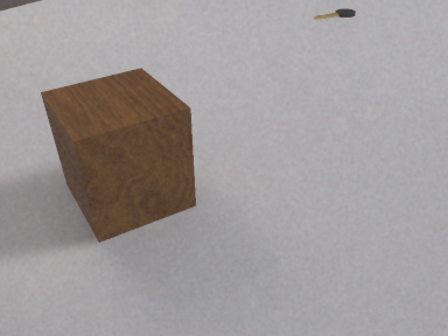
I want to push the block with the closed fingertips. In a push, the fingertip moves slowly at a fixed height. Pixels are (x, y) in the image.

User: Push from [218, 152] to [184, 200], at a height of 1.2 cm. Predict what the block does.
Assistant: It slides, and turns clockwise by about 30° (seen from above).
